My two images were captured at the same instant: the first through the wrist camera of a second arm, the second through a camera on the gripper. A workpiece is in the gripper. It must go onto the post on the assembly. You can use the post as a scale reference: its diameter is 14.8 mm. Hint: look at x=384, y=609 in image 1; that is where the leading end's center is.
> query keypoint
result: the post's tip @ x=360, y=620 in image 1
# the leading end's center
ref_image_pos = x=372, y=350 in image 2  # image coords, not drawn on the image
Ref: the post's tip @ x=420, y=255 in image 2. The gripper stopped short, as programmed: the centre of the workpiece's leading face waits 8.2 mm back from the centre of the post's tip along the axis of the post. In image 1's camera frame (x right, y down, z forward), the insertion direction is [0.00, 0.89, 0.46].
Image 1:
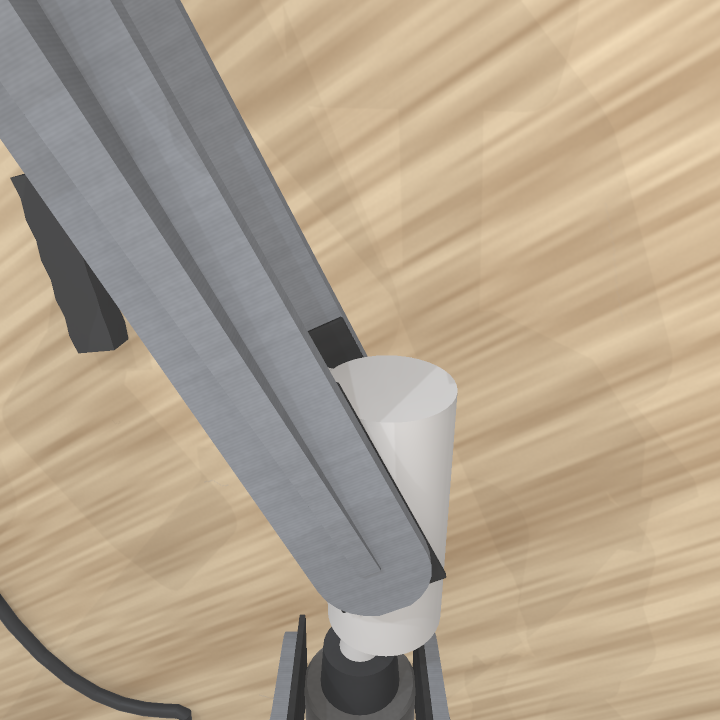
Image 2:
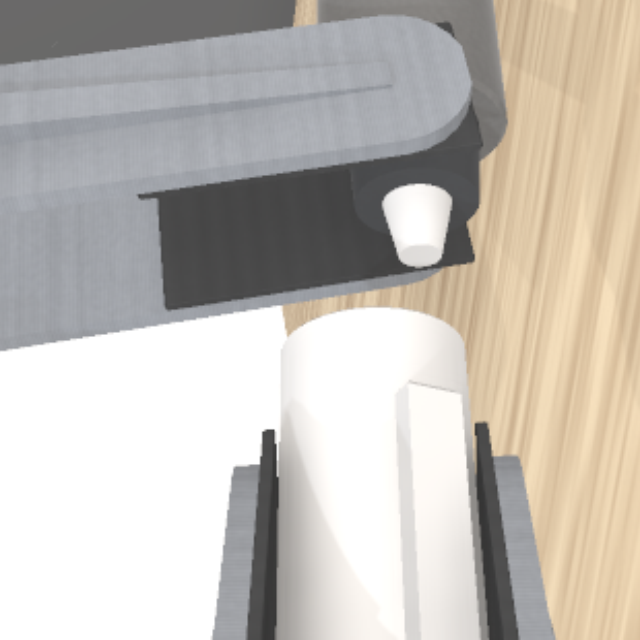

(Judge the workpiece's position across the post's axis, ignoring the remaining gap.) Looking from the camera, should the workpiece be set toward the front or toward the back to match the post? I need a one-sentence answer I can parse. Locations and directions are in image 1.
It should be set toward the back.
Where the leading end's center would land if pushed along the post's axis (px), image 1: x=383, y=644
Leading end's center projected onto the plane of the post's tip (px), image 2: x=370, y=277
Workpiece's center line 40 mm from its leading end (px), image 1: x=388, y=400
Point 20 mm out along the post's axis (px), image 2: x=432, y=448
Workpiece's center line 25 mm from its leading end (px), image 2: x=381, y=618
